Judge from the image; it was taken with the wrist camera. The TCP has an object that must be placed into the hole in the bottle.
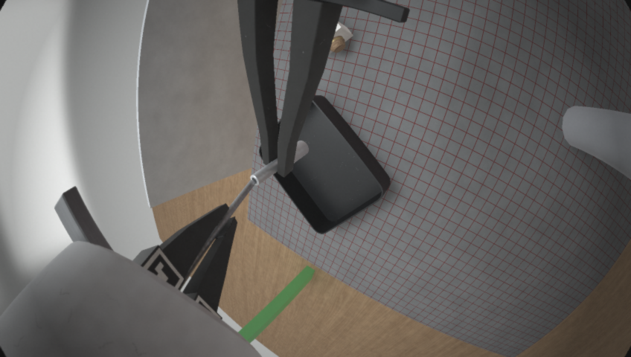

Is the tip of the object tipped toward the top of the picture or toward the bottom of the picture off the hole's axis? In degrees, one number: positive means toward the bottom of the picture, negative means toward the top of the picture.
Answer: -12
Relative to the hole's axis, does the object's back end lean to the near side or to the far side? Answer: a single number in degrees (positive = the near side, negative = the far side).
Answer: 14
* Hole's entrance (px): (254, 180)
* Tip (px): (252, 182)
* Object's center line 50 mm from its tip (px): (211, 236)
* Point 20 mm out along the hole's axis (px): (232, 196)
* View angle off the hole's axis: 60 deg
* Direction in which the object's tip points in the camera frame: [0.26, -0.57, 0.78]
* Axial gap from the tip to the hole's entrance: 1.4 mm
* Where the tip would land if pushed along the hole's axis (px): (253, 181)
